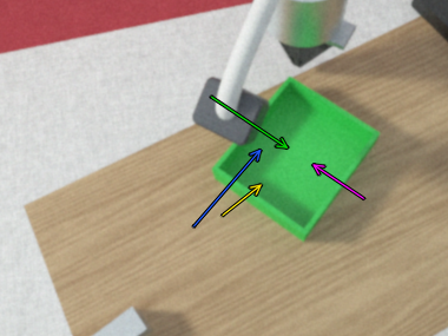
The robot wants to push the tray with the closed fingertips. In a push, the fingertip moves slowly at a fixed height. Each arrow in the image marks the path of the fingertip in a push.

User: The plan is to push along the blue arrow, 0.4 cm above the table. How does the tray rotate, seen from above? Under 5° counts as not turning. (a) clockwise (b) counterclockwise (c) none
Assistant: a
